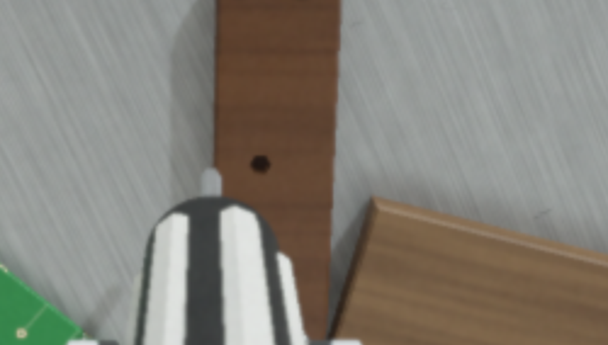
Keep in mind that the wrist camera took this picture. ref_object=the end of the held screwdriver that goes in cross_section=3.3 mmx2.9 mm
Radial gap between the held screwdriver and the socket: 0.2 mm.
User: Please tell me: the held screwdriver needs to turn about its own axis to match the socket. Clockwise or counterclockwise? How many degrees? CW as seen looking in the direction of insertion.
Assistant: Can't tell exactly from this view: somewhere between 16° clockwise and 14° counterclockwise. I'd look again from closer, or from another side.
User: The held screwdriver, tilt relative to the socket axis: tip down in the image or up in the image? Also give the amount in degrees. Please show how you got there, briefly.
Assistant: Tip at (210, 177)
50 mm back along its center line: (212, 289)
If it were straight, that would be at (216, 275)
The difference has a component of 14.2 px down in the image
At about 7.46 px/mm, that's 14.2 / 7.46 = 1.9 mm
Its tail end leans asin(1.9 / 50) = 2° that way, so its tip points up in the image
Answer: Up, 2°
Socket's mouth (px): (260, 164)
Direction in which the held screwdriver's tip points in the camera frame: [0.01, -0.32, 0.95]
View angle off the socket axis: 14°
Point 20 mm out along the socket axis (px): (267, 195)
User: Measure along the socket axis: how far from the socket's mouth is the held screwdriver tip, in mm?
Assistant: Hard to tell from nearly end-on: about 0 to 18 mm. A side view would help.
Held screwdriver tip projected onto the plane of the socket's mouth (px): (209, 164)
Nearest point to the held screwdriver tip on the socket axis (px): (263, 177)
